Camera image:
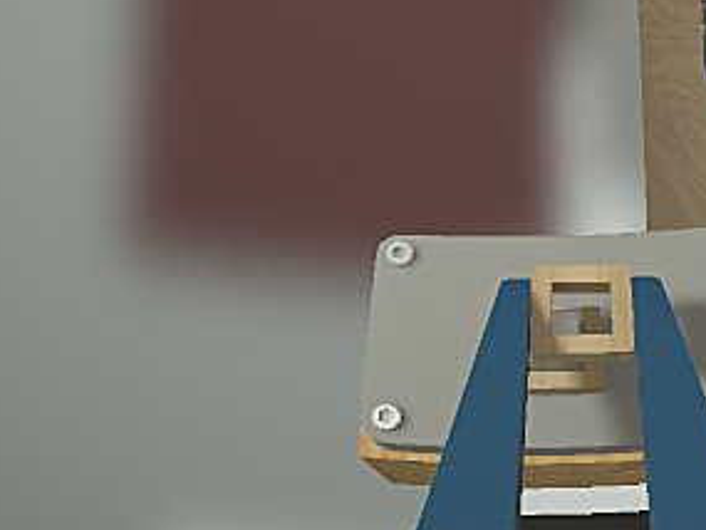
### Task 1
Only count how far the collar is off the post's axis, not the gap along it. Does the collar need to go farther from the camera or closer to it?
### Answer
Closer to the camera, by 1.7 mm.
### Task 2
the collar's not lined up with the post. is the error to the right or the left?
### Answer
to the right
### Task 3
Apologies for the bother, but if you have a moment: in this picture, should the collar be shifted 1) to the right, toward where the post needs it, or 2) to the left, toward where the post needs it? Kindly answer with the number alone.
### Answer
2
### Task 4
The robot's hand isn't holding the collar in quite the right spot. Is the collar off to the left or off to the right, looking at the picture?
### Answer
It's off to the right.
